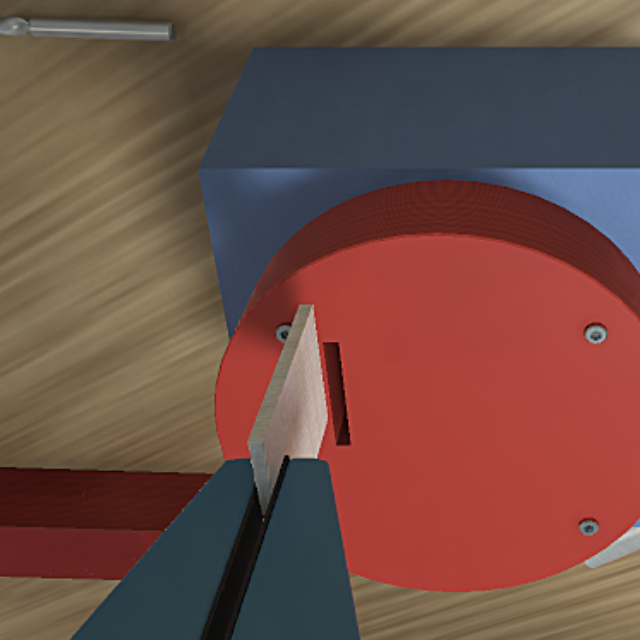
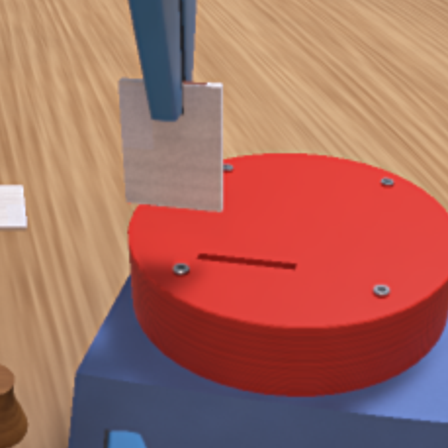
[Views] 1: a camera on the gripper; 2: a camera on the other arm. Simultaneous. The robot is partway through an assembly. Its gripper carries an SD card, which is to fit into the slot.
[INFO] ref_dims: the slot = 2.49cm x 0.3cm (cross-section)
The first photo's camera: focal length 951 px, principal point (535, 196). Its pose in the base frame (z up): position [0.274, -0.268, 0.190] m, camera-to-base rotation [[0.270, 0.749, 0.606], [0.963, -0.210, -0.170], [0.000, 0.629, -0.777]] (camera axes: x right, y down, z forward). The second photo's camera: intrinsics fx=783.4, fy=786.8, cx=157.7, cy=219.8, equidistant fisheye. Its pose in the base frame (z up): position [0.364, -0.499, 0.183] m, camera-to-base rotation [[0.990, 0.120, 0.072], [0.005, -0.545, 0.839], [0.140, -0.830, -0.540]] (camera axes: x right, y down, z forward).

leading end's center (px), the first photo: (314, 362)
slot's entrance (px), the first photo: (337, 395)
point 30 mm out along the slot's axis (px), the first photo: (302, 516)
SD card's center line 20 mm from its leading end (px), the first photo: (287, 446)
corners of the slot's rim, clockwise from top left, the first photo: (322, 342), (338, 342), (351, 445), (335, 445)
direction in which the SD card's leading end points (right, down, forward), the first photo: [0.00, -0.47, 0.88]
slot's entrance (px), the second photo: (246, 261)
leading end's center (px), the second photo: (174, 205)
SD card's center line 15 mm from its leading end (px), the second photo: (172, 149)
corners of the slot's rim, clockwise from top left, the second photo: (199, 253), (296, 263), (295, 270), (196, 259)
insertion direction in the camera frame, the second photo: [0.05, 0.87, 0.50]
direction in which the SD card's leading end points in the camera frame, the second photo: [0.04, 0.86, 0.50]
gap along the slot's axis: 13.5 mm
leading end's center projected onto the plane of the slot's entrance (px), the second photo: (176, 252)
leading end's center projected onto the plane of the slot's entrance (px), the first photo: (330, 316)

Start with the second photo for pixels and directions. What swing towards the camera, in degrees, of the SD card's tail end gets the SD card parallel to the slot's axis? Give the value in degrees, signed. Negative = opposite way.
0

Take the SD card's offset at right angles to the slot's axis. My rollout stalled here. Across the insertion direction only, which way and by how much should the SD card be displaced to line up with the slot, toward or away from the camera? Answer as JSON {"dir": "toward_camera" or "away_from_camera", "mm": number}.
{"dir": "toward_camera", "mm": 4.5}

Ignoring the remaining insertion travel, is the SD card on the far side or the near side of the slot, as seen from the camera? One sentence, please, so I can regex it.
It is on the far side.

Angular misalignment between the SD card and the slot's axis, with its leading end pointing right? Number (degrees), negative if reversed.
-1

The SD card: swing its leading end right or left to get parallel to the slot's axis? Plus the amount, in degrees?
1° right

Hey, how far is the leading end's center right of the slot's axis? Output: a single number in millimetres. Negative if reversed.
-17.6

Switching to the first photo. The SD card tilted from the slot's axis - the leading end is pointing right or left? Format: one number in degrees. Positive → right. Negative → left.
0
